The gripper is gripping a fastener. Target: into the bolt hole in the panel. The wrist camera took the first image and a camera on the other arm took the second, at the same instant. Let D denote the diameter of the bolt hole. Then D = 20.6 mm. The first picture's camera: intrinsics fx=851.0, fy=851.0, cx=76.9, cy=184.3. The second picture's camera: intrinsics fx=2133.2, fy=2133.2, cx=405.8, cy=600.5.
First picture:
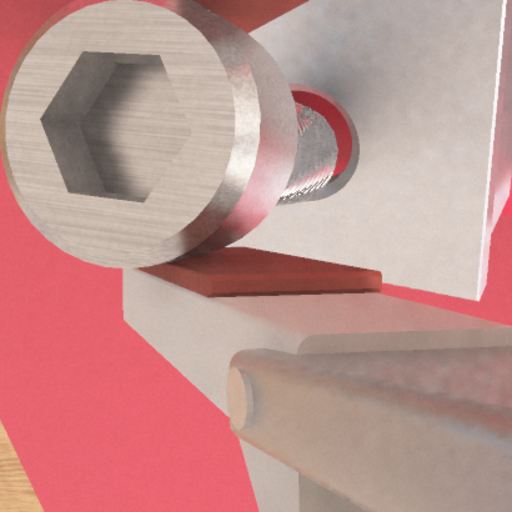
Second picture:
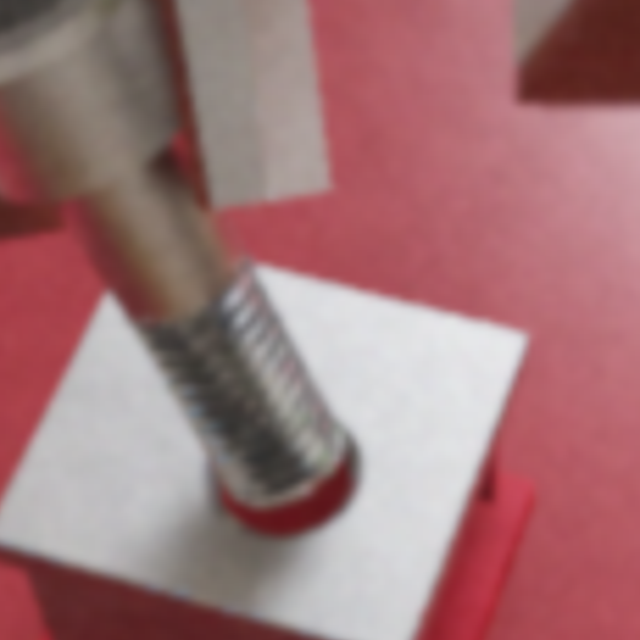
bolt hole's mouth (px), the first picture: (296, 143)
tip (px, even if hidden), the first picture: (287, 153)
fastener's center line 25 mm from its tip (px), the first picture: (253, 148)
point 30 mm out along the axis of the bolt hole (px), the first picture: (233, 202)
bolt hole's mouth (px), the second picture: (284, 470)
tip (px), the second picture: (285, 460)
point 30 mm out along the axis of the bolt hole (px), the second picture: (267, 353)
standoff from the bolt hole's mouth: 3.8 mm
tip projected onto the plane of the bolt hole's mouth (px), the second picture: (287, 474)
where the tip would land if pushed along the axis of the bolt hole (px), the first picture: (294, 147)

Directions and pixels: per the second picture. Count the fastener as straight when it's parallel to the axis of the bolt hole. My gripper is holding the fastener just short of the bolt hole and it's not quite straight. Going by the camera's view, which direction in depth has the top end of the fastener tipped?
Away from the camera

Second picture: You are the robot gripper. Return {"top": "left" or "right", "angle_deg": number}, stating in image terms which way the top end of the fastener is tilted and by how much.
{"top": "left", "angle_deg": 17}

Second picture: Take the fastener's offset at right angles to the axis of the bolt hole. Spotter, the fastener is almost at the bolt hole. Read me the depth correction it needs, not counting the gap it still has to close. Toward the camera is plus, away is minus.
-0.8 mm

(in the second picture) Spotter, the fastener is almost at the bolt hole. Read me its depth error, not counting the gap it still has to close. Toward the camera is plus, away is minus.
+0.8 mm
